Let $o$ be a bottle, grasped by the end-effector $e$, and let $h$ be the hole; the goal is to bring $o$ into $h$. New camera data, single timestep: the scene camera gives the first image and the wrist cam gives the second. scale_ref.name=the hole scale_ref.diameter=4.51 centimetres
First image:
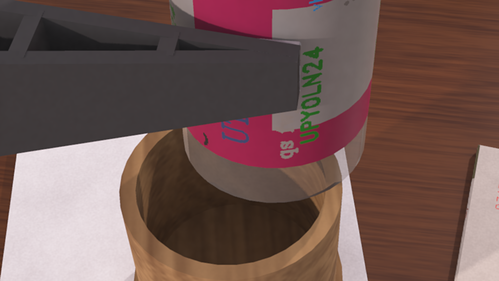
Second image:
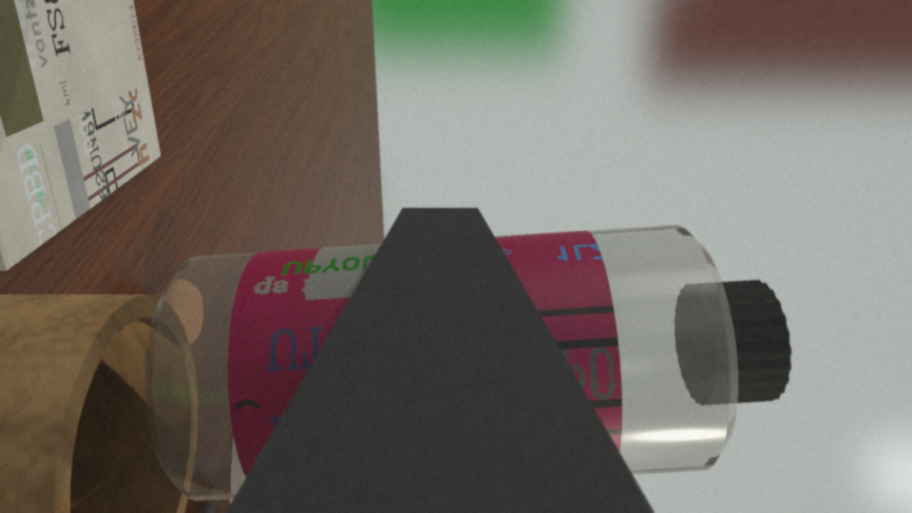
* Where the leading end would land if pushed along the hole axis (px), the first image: (274, 160)

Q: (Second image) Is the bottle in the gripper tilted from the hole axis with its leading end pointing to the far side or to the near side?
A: Far side
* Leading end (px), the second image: (196, 375)
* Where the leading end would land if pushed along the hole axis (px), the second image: (151, 375)
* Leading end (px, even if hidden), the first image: (274, 139)
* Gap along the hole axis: 8 mm
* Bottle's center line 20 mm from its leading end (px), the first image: (274, 75)
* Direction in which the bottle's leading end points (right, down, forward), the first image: [0.02, 0.69, 0.72]
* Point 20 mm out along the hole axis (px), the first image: (226, 128)

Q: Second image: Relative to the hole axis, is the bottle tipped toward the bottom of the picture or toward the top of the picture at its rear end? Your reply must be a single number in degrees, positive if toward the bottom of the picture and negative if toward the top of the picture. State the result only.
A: -3

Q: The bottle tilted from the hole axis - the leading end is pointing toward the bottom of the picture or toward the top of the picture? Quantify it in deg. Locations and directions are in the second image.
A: 3° down
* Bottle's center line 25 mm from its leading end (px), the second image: (336, 366)
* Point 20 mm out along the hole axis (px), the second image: (259, 447)
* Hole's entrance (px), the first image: (230, 183)
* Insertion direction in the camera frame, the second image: [-1.00, 0.00, -0.02]
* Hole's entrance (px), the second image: (142, 448)

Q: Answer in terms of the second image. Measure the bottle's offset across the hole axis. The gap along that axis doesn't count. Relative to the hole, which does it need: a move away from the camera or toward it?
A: toward

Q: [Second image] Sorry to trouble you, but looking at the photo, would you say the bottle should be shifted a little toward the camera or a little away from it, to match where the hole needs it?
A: toward

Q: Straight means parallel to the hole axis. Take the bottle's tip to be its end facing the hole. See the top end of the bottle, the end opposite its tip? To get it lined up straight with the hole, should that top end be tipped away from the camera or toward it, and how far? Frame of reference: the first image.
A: Toward the camera, 4 degrees.

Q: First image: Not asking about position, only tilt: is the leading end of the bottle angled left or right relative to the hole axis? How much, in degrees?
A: 1° left

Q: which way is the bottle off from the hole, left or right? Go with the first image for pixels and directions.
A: right

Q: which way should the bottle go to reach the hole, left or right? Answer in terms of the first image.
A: left
